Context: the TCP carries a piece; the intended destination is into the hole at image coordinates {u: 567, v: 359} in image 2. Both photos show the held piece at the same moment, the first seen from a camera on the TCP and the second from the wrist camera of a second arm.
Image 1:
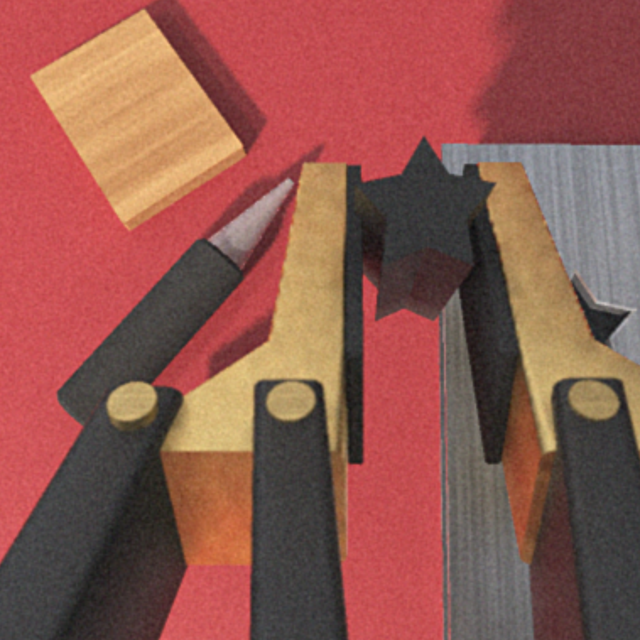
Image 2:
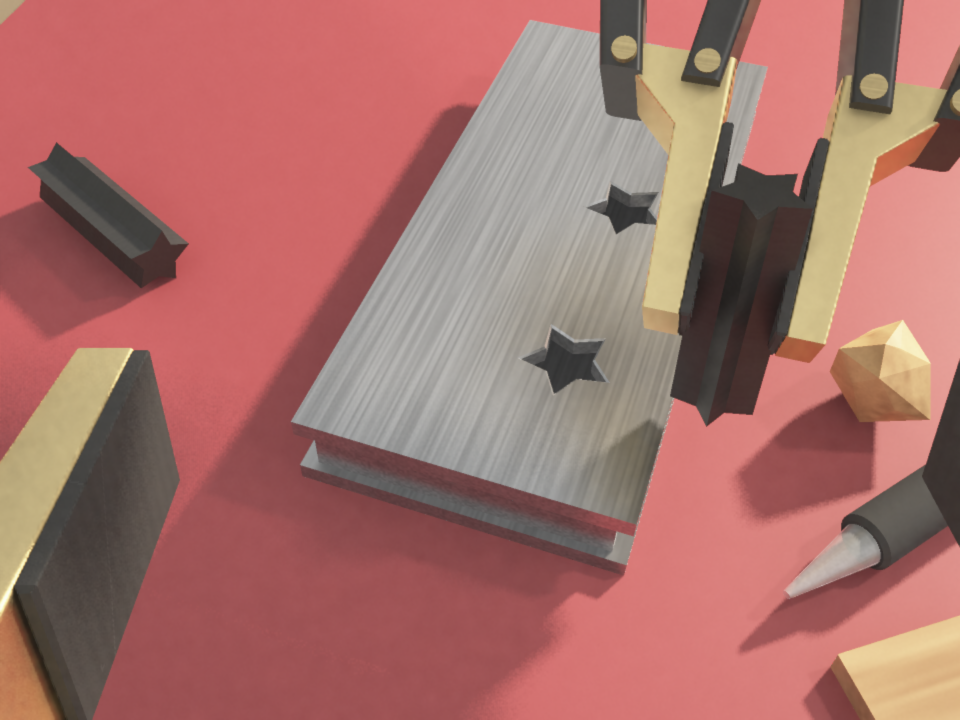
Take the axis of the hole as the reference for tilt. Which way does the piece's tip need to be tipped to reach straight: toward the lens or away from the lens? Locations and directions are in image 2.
Away from the lens, by 5°.
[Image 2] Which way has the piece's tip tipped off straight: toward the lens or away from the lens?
Toward the lens, by 5°.
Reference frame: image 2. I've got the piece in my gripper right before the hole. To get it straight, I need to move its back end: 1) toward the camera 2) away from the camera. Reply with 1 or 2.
1
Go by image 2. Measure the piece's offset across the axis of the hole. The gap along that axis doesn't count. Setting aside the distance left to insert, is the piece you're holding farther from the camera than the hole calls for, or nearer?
Nearer
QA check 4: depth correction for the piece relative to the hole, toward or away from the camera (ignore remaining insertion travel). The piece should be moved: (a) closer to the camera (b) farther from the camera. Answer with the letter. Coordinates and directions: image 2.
b
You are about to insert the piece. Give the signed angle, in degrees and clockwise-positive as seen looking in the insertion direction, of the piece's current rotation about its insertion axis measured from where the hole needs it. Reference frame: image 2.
-2°
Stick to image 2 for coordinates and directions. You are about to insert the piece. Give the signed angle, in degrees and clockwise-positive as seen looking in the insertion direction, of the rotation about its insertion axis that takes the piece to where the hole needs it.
+2°
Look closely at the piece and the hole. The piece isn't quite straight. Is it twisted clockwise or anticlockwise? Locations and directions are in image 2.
anticlockwise
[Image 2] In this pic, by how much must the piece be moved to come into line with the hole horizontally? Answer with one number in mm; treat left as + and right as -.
+30.8 mm
